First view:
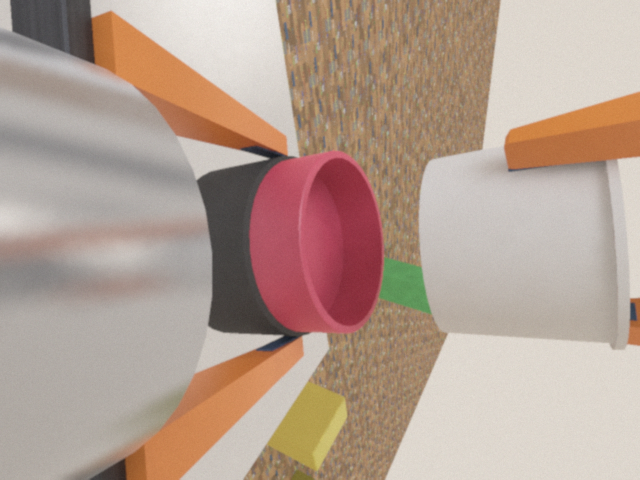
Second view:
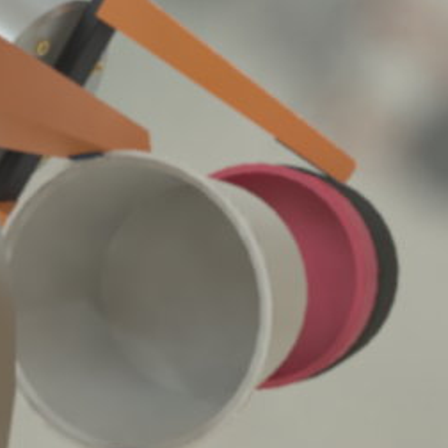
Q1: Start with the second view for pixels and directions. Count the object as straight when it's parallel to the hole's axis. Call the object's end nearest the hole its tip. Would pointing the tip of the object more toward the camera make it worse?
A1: No
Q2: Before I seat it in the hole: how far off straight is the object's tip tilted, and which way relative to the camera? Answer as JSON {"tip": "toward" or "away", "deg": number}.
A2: {"tip": "away", "deg": 2}
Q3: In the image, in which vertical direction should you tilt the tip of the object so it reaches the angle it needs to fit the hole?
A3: Down
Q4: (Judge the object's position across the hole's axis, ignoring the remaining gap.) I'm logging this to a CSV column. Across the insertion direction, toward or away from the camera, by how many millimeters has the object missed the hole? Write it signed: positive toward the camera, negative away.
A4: -3.1
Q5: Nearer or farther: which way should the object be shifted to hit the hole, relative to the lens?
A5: Nearer
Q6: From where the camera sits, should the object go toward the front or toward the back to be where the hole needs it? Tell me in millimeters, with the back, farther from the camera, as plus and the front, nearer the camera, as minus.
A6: -3.1 mm
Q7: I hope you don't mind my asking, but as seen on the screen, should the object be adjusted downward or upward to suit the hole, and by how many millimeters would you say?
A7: Upward, 1.7 mm
